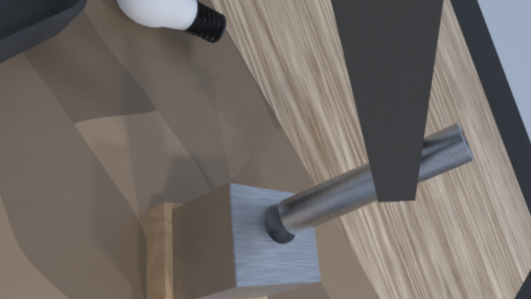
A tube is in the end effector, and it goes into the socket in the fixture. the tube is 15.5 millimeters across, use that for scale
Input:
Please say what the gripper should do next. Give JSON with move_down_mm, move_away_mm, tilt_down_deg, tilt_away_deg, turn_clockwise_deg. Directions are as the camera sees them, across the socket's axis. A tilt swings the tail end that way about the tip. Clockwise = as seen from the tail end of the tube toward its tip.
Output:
{"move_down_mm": 1.1, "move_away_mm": -2.2, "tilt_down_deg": 3, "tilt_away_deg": -16, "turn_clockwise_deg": 0}
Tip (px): (290, 217)
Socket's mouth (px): (280, 223)
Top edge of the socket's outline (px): (274, 205)
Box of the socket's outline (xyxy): [265, 205, 295, 242]
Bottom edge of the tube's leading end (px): (297, 234)
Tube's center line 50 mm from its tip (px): (399, 169)
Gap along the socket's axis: 4.0 mm
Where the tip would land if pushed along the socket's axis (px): (283, 219)
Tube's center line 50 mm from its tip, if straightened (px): (388, 180)
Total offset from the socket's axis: 2.5 mm
